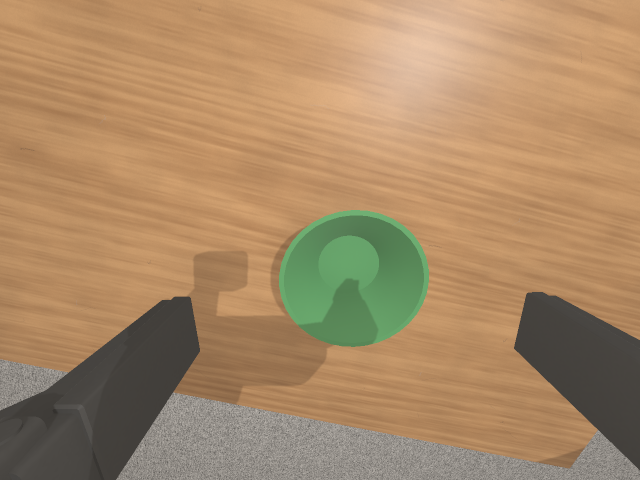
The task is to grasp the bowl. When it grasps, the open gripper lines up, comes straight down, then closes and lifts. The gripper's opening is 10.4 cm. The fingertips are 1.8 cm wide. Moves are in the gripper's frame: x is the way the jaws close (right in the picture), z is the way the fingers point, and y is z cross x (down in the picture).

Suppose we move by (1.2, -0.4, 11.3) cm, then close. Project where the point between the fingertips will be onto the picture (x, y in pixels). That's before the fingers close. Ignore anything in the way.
(353, 226)

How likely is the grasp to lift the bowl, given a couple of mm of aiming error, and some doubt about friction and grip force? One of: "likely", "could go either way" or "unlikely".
could go either way

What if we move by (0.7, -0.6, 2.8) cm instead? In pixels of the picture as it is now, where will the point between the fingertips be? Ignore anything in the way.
(364, 269)

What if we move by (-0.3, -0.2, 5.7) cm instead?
(337, 256)
